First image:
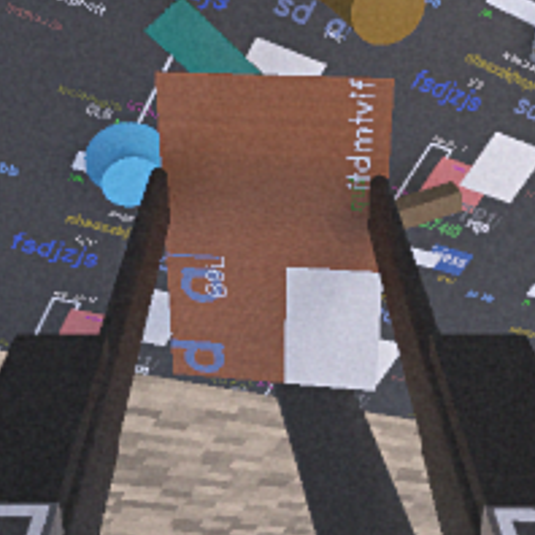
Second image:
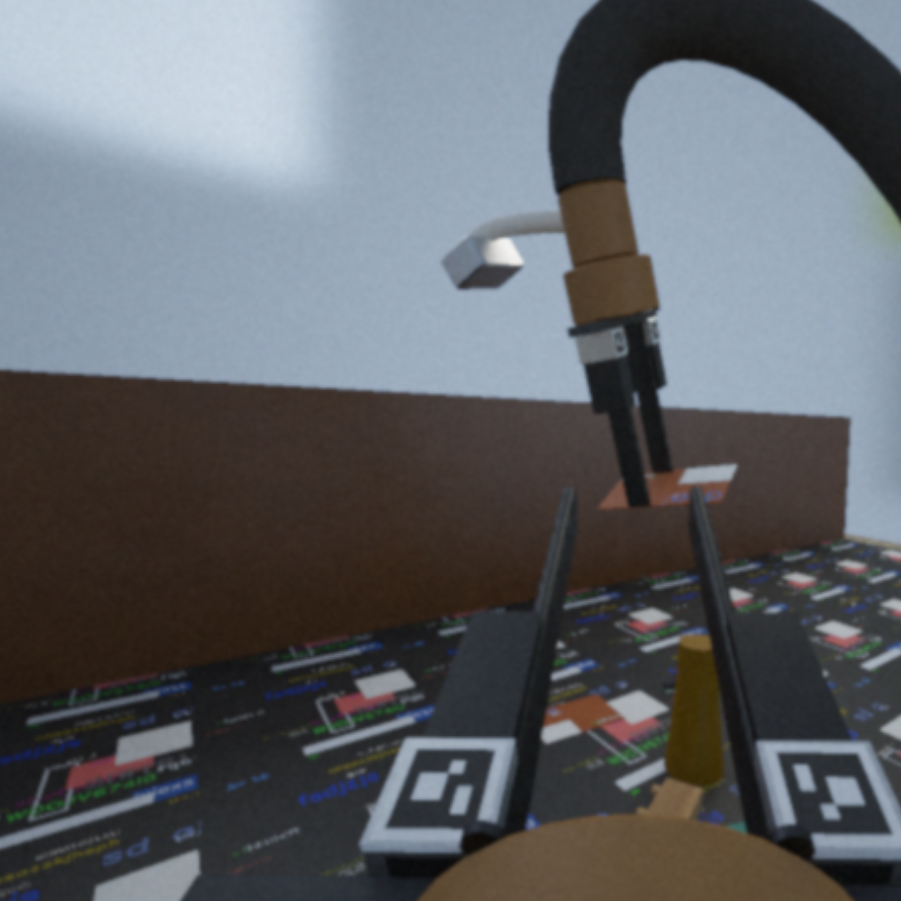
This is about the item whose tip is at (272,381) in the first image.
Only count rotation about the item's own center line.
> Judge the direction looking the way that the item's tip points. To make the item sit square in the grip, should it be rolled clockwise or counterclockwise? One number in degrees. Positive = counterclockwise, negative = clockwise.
6.5
